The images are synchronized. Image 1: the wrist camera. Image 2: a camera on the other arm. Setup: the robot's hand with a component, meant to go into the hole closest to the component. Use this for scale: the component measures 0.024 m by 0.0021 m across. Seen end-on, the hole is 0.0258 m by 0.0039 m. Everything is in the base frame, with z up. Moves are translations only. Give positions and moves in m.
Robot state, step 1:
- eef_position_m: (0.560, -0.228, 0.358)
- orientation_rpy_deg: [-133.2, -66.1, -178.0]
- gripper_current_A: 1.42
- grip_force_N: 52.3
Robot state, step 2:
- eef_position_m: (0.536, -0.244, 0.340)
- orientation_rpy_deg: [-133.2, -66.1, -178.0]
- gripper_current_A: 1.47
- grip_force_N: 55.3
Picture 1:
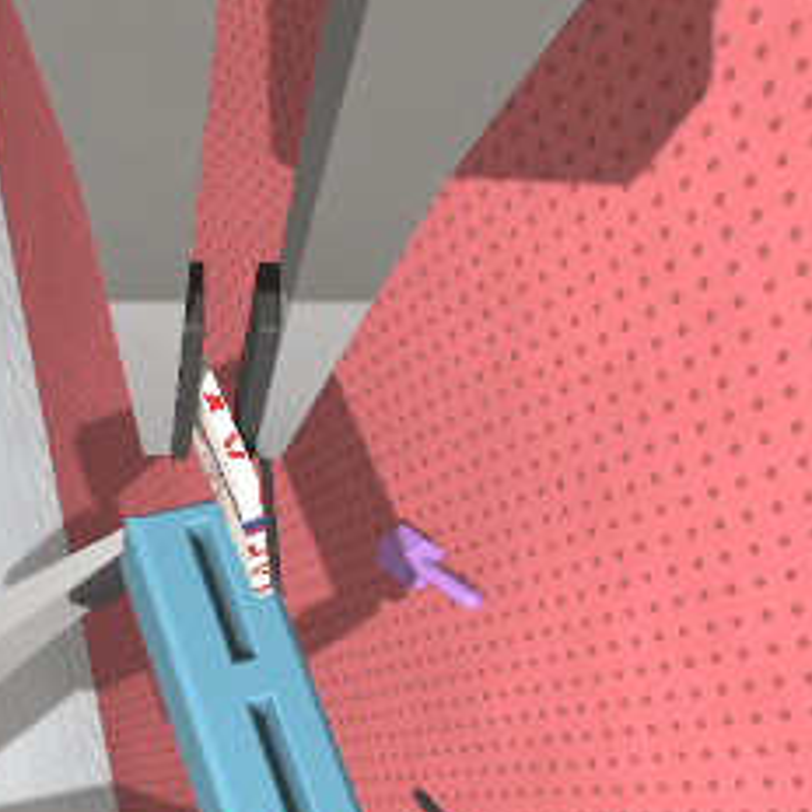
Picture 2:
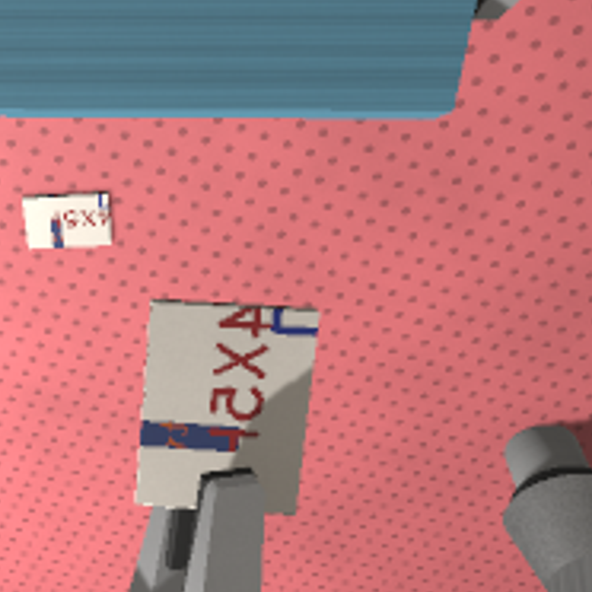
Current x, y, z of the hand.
(0.536, -0.244, 0.340)
